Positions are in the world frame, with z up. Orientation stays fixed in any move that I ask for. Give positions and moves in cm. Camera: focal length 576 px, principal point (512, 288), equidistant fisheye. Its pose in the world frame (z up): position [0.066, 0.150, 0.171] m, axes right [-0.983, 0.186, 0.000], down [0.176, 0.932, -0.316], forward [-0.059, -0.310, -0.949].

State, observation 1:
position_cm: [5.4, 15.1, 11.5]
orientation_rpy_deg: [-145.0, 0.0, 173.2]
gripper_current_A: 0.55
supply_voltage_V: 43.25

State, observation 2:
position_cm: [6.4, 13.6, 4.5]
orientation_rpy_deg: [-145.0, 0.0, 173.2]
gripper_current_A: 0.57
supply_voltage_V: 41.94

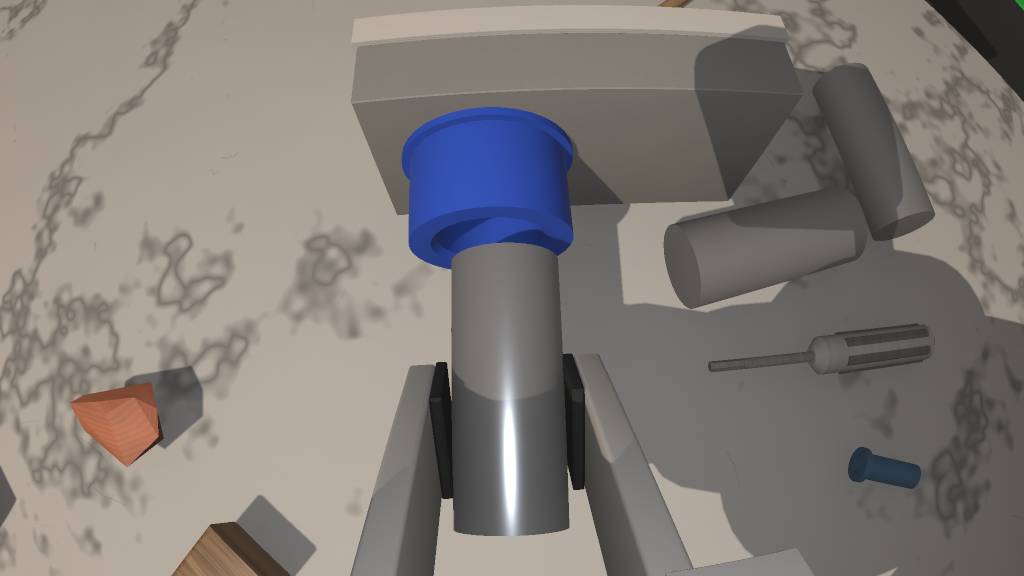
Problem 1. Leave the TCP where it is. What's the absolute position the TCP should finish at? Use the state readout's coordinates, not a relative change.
[6.4, 13.6, 4.5]
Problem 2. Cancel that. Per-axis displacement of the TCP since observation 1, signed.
[1.0, -1.5, -7.0]
